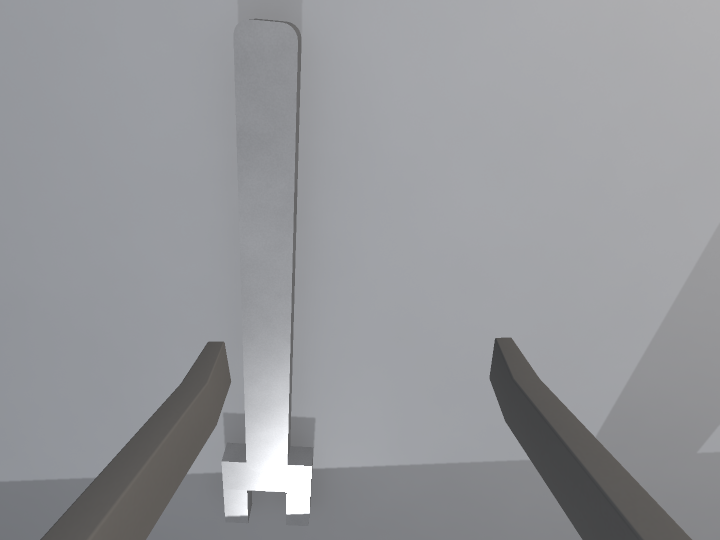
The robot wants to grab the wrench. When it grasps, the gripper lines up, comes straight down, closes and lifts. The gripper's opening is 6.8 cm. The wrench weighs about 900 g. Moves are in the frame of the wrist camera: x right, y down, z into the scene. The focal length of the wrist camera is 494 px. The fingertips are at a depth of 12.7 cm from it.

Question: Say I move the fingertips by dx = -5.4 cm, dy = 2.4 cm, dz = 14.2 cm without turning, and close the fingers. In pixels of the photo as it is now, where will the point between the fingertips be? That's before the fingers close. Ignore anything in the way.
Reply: (260, 357)

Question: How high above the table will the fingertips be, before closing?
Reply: 0.3 cm

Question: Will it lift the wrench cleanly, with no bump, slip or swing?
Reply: Yes

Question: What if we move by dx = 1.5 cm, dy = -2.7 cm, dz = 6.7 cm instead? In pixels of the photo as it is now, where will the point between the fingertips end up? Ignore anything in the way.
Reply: (398, 261)

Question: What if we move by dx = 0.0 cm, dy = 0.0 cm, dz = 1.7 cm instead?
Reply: (360, 350)
